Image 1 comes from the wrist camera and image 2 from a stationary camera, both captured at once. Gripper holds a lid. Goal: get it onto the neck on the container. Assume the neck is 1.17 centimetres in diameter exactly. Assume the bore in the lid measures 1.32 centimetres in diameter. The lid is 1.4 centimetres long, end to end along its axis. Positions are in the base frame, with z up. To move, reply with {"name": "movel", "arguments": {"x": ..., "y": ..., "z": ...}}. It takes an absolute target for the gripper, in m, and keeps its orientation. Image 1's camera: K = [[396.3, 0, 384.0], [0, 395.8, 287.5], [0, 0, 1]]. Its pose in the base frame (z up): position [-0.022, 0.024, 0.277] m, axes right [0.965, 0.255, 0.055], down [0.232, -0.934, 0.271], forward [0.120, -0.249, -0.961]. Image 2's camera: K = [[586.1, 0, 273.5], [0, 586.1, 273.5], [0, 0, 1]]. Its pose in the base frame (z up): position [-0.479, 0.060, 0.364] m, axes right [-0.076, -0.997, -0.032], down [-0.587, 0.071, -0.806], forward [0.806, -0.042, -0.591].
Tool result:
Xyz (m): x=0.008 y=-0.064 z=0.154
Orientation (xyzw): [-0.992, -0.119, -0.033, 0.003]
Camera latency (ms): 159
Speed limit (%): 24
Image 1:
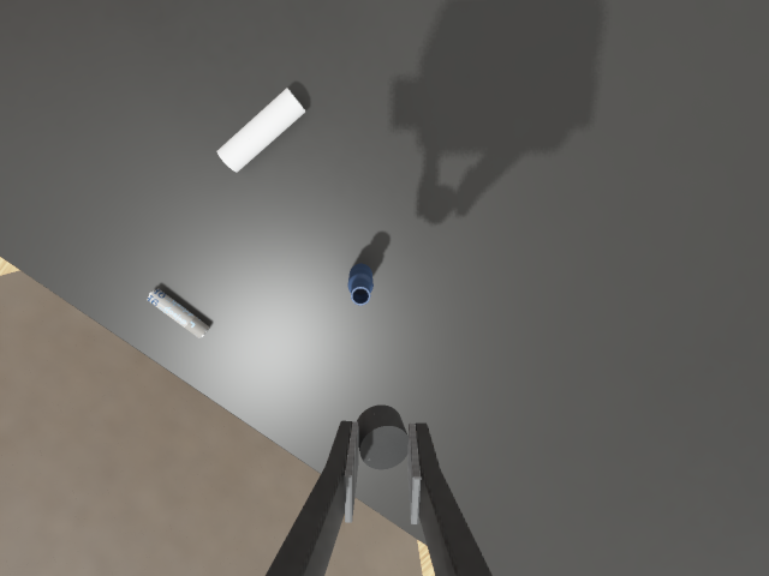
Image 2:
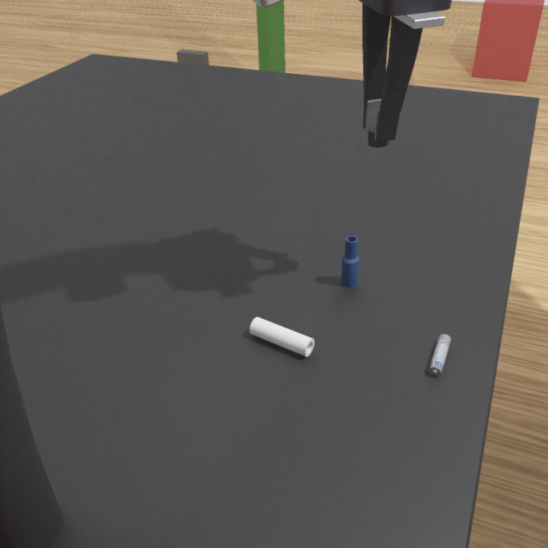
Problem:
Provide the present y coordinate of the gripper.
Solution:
-0.064 m
